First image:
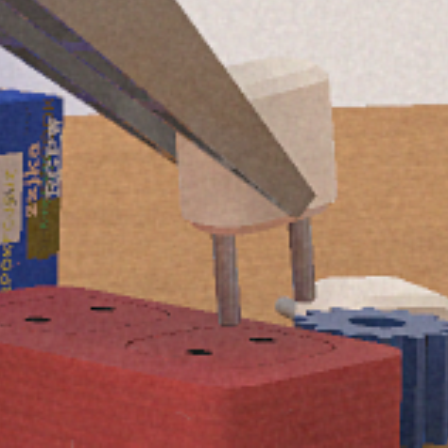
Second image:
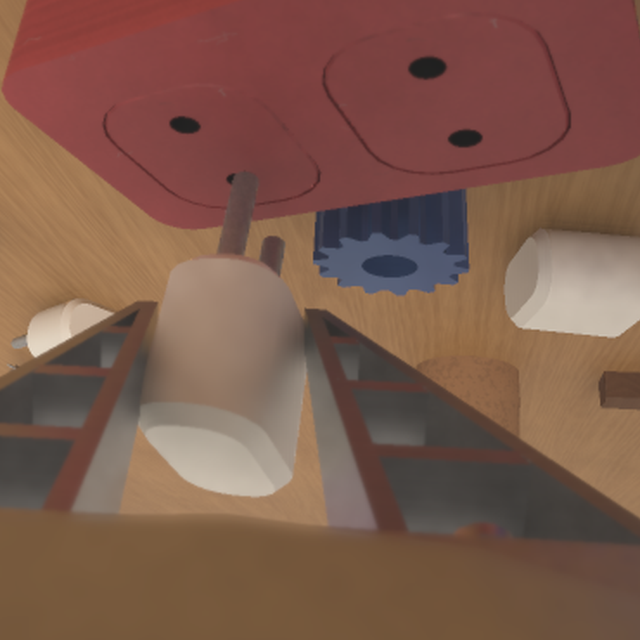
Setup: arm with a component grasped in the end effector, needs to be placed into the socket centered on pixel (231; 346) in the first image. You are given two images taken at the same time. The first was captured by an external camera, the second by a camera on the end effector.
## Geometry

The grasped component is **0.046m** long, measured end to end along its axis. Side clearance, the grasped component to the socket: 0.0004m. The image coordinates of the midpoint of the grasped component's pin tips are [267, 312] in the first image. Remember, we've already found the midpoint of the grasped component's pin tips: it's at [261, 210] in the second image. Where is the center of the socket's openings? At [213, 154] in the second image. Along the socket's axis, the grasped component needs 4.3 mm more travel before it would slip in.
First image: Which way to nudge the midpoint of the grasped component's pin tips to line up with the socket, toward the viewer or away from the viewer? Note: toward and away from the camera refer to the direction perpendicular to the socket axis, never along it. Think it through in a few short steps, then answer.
The first image: tip at [267, 312], socket at [231, 346]
The second image: tip at [261, 210], socket at [213, 154]
Let g be the gap along the axis, d the offset away from the first image's camera, and s the offset to the right in the first image
s ≈ 6.7 mm
In the first image it looks 6.5 mm out along the axis: 0.98 g + 0.18 d = 6.5
In the second image it looks 9.8 mm across the axis (right is positive): 0.95 d - 0.31 s = 9.8
Solving: g = 4.3 mm, d = 12.5 mm
So: toward
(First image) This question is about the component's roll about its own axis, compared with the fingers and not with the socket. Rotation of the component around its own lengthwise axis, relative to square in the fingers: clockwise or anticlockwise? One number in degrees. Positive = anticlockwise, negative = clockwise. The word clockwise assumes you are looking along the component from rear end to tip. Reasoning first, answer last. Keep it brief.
Across its tip, its midline runs from [221, 327] to [313, 298]
Square in the fingers, that would run from [211, 322] to [323, 302]
So it's rolled about 18° anticlockwise
So: 18
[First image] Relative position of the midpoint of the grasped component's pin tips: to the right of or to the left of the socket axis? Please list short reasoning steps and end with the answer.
Tip at [267, 312], socket at [231, 346]
Gap along the axis ≈ 4.3 mm
Pushed straight in, it lands at [267, 335]
Its miss has a component of 35.6 px to the right
Scale that way ≈ 5.36 px/mm
Offset = 35.6 / 5.36 = 6.6 mm
So: right
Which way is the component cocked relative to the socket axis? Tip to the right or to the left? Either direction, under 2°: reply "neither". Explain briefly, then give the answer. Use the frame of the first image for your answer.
Tip at [267, 312]
30 mm back along its center line: [256, 156]
If it were straight, that would be at [272, 153]
The difference has a component of 15.9 px to the left
At about 5.29 px/mm, that's 15.9 / 5.29 = 3.0 mm
Its rear end leans asin(3.0 / 30) = 6° that way, so its tip points to the right
So: right
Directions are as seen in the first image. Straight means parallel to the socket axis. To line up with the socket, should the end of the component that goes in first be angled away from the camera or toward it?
toward
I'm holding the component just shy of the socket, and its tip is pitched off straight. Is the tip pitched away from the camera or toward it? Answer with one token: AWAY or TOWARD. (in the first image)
AWAY
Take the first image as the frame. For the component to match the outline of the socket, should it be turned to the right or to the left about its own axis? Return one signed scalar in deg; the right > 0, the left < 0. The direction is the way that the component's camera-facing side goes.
11
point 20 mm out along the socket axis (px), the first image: [234, 237]
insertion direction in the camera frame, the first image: [-0.04, 1.00, -0.09]
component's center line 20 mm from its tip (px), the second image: [242, 307]
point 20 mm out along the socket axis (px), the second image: [199, 260]
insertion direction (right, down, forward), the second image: [0.12, -0.87, 0.48]
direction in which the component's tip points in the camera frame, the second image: [0.20, -0.78, 0.59]
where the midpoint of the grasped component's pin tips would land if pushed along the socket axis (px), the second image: [263, 189]
